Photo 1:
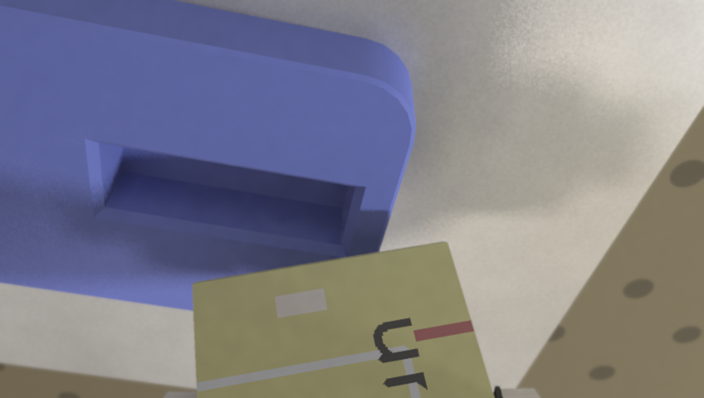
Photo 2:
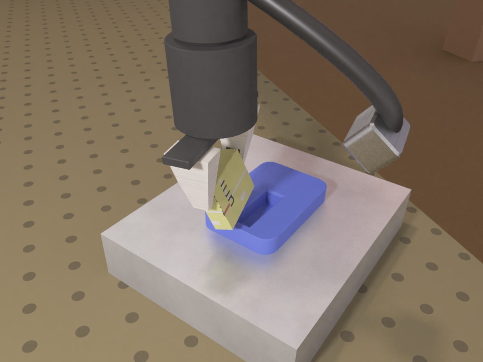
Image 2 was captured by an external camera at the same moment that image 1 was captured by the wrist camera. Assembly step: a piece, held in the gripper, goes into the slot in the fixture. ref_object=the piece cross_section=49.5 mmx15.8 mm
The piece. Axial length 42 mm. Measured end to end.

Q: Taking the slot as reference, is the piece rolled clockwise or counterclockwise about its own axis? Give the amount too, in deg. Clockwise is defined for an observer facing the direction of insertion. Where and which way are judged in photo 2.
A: 13° counterclockwise

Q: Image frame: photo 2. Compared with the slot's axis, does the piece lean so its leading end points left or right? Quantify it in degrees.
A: 21° right

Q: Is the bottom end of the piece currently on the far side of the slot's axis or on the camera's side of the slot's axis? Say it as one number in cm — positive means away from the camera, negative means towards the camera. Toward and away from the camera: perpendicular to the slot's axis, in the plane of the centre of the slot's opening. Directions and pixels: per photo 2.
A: -1.41

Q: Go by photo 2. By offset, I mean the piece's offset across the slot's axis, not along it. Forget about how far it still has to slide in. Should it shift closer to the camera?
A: No

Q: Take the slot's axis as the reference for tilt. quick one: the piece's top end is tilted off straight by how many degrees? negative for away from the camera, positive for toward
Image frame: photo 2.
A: +4°

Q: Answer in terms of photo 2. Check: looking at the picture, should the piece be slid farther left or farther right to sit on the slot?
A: Farther right
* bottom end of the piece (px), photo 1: (323, 276)
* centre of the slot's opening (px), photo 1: (225, 202)
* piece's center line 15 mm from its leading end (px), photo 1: (335, 347)
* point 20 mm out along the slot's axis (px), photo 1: (204, 274)
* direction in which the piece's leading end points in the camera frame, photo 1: [-0.18, -0.84, 0.52]
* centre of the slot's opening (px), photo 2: (258, 206)
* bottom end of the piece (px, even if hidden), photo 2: (235, 207)
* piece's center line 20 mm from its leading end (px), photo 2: (226, 189)
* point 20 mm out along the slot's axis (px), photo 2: (259, 187)
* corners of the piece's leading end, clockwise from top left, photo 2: (238, 187), (253, 187), (232, 229), (216, 229)
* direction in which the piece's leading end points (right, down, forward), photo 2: [0.35, 0.74, 0.57]
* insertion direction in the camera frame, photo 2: [-0.02, 0.83, 0.56]
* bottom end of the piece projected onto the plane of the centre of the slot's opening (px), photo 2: (235, 216)
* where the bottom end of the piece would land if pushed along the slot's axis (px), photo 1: (326, 245)

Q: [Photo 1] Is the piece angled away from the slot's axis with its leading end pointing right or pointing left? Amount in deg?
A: 15° left

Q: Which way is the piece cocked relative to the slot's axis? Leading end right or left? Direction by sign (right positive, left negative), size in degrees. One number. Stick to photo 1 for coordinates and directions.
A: -15

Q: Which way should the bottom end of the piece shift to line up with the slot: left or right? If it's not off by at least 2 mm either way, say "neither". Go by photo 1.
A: left

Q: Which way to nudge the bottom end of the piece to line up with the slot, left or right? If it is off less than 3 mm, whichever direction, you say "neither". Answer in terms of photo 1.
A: left
